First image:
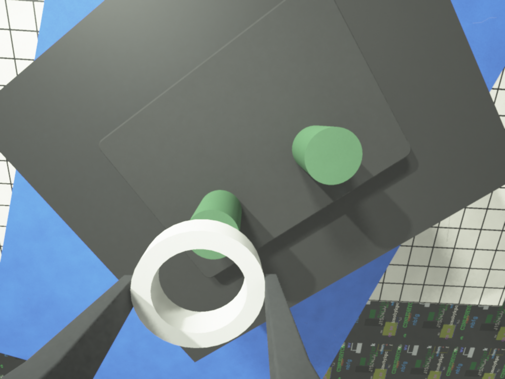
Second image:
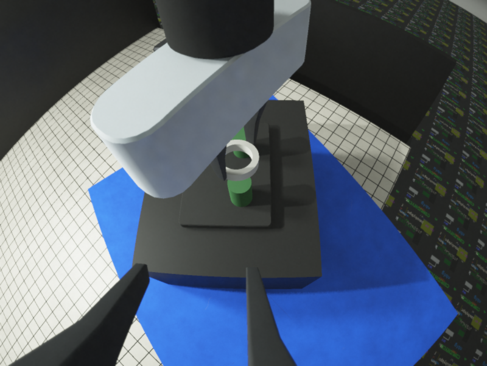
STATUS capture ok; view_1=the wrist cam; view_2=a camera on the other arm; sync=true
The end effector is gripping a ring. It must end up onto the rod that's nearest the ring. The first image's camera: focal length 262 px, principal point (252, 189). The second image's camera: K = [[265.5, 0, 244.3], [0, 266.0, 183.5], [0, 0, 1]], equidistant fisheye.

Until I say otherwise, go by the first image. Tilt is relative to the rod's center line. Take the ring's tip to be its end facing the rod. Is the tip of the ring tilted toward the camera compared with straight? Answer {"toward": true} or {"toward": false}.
{"toward": false}
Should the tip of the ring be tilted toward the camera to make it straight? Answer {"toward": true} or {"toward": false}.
{"toward": true}
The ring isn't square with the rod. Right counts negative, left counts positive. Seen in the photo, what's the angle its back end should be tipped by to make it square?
4.3°
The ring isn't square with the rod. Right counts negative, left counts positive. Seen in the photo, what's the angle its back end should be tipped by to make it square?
4.3°
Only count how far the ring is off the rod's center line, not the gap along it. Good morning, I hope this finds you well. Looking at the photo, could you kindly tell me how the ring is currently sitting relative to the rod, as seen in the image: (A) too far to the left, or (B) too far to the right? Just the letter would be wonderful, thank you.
B
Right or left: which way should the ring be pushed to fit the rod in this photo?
It should be pushed to the left.
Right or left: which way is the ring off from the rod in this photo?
It's off to the right.
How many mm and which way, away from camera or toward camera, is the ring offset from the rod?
1 mm toward the camera.
